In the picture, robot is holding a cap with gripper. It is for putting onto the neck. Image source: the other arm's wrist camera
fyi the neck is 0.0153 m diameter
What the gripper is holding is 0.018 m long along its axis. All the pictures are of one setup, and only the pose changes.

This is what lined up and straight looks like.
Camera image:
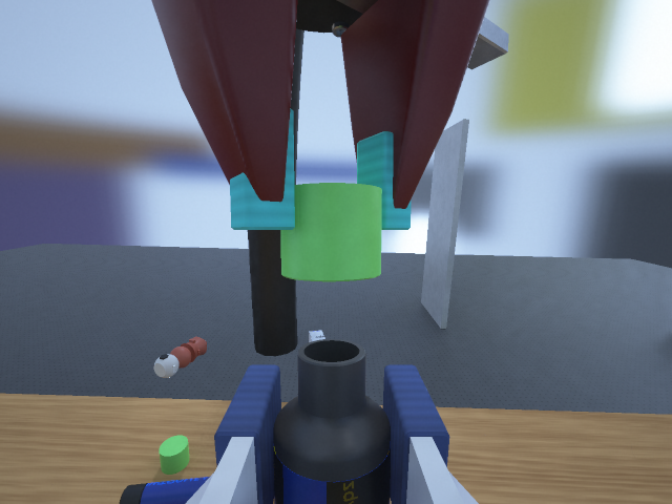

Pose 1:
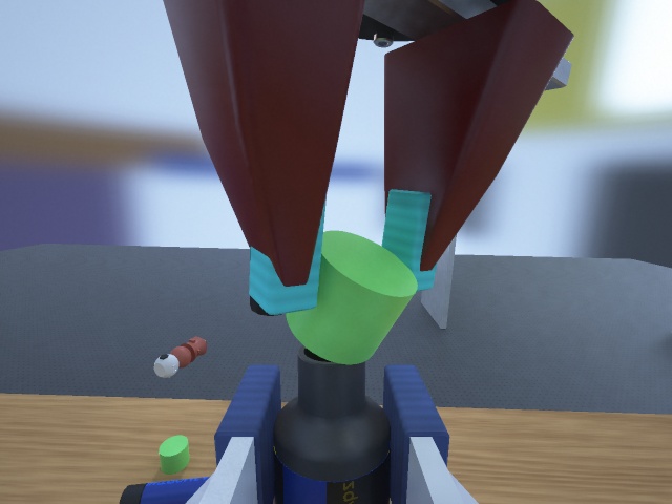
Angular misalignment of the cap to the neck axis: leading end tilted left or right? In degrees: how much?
Left, 23.6°
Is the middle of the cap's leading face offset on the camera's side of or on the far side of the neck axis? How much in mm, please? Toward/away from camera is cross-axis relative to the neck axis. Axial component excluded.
Camera's side, 0.2 mm
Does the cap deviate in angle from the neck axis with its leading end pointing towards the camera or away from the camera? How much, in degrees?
Away, 23.6°
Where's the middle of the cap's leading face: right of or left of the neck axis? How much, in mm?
Right, 0.1 mm
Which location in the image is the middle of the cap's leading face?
[331, 325]
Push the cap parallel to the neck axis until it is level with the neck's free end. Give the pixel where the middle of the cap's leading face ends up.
[332, 350]

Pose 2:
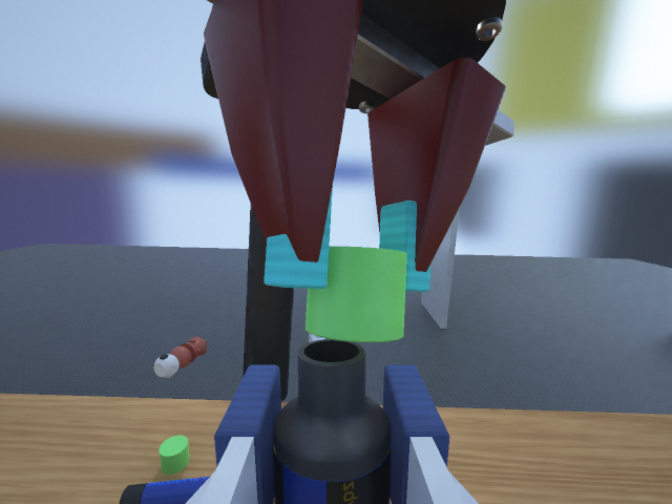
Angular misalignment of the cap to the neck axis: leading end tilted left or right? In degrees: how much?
Left, 3.2°
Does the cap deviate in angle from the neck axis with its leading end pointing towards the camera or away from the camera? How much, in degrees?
Towards, 8.6°
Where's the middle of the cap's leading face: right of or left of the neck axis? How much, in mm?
Right, 5.0 mm
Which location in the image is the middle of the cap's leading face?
[353, 332]
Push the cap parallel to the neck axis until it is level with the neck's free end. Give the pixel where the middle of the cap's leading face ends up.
[353, 350]
